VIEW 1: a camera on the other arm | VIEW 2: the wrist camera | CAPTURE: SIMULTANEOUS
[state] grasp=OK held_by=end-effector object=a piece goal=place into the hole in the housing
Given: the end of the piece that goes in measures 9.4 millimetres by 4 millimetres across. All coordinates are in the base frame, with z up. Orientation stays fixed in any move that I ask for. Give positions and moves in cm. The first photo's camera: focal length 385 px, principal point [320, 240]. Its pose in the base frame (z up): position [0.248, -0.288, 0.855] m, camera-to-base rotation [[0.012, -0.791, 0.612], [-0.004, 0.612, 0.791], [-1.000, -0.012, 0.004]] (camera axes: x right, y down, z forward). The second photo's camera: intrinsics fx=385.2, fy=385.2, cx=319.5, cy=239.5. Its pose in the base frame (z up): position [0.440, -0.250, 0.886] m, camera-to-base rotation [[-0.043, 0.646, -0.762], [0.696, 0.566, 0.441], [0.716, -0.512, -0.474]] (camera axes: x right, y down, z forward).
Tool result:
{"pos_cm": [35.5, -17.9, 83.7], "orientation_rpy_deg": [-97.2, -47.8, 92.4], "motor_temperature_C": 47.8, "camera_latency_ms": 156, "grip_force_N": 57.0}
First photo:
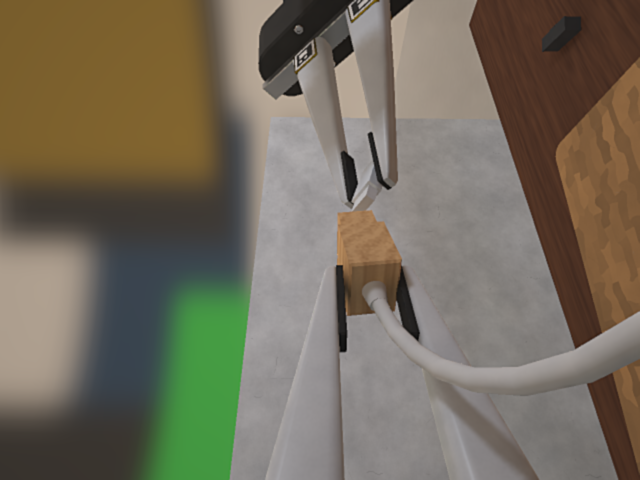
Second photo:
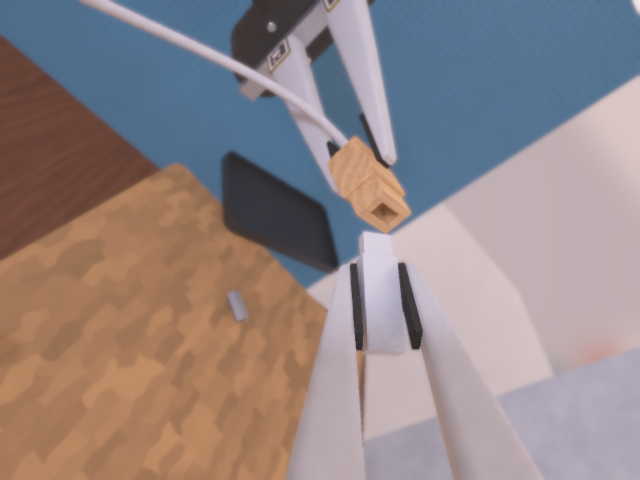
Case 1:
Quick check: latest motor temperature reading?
47.8 C
